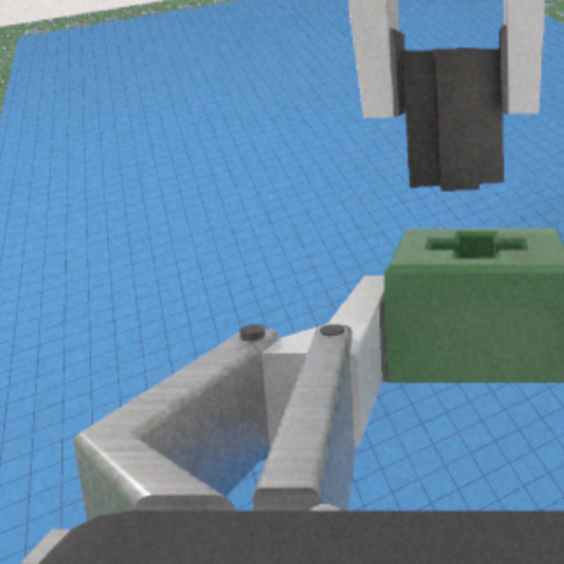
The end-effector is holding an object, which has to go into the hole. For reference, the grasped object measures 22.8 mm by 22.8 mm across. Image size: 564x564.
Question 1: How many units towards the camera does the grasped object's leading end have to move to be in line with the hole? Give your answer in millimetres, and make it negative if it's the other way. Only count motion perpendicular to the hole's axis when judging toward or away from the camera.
2.1
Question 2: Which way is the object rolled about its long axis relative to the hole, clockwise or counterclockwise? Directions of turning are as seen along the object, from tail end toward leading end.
counterclockwise
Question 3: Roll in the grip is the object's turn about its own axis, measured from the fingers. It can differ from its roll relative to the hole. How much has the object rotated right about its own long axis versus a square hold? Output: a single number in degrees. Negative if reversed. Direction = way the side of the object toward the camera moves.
8
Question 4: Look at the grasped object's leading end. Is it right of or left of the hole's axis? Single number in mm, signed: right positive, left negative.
-5.1
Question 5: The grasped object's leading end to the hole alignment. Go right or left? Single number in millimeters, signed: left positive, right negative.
-5.1
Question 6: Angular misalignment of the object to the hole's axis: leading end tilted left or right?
right
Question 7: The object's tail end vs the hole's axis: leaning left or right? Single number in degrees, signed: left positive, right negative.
2
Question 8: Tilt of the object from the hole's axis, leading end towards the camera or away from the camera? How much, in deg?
0°
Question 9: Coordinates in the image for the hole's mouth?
[476, 244]
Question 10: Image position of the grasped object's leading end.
[455, 182]
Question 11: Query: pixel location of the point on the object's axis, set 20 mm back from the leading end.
[452, 99]
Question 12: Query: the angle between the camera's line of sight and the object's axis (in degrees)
80
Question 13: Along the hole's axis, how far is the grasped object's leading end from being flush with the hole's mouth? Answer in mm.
15.3 mm
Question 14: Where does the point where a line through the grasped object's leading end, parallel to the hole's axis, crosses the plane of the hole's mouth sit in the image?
[456, 242]
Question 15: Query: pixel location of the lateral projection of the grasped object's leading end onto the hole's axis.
[476, 183]
